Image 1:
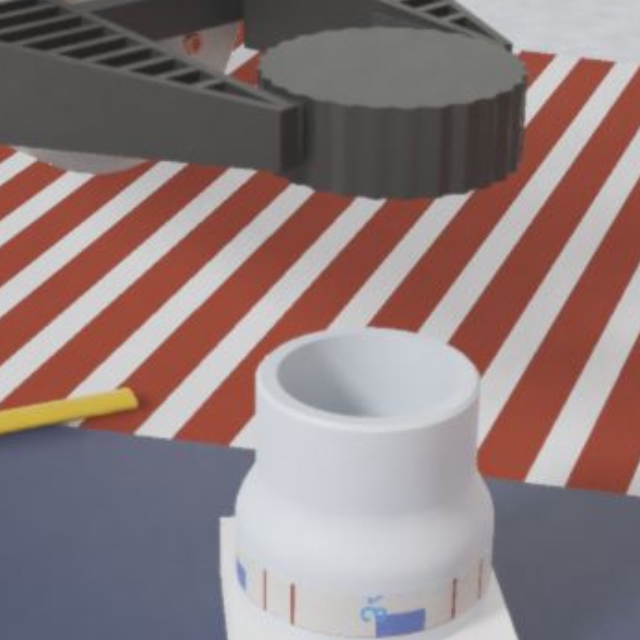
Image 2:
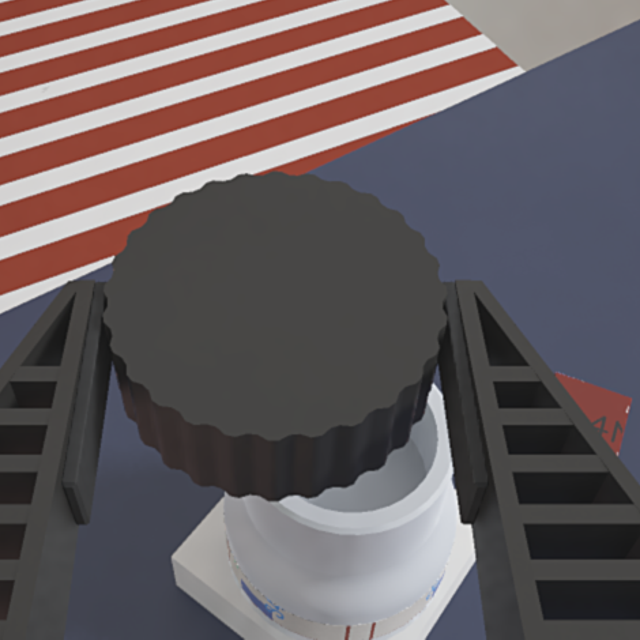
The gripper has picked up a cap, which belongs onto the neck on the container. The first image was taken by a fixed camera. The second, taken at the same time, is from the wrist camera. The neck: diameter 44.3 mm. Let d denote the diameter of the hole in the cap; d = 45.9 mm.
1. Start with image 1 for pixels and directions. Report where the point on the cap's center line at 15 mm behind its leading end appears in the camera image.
(392, 77)
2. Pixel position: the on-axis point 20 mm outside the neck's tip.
(371, 280)
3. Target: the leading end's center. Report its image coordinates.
(390, 152)
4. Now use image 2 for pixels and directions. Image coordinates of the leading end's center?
(275, 356)
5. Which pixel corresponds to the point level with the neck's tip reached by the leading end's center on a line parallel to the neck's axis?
(275, 475)
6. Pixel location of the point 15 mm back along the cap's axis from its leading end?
(275, 298)
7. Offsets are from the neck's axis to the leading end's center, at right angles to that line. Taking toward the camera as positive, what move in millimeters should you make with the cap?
-11 mm
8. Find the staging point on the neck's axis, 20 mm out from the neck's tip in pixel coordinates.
(354, 372)
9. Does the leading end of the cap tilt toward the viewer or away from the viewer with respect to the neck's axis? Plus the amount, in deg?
away, 1°
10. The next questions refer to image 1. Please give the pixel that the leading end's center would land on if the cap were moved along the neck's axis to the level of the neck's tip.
(384, 335)
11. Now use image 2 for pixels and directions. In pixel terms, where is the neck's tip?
(347, 429)
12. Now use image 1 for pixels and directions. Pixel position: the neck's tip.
(368, 374)
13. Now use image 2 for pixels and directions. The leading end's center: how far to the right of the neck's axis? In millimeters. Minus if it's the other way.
-14
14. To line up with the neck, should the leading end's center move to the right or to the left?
right
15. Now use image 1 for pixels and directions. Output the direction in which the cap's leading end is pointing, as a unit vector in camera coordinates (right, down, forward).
[-0.02, 0.87, 0.49]
